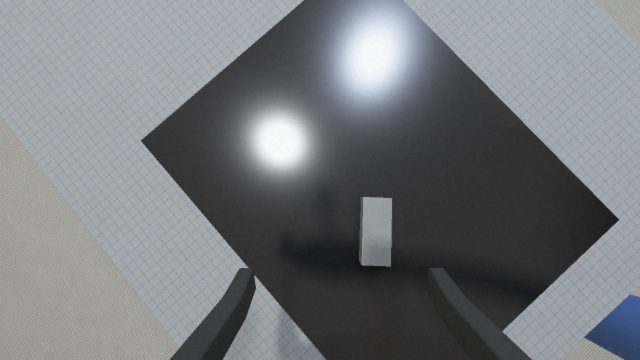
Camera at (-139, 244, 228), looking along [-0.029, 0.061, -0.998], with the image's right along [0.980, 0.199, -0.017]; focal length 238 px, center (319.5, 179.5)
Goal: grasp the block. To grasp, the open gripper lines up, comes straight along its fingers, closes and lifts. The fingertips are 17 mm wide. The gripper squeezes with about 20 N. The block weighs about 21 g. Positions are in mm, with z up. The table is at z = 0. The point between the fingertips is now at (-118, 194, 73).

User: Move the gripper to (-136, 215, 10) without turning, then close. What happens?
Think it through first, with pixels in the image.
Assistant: Open fingertips: (260, 228) and (380, 227)
Their height above the table: 10 mm
Way in: a finger hits the block at (390, 241).
Answer: A finger hits the block on the way in.

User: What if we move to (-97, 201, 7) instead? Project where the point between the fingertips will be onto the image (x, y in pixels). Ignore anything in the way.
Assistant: (358, 251)

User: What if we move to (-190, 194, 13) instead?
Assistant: (257, 238)
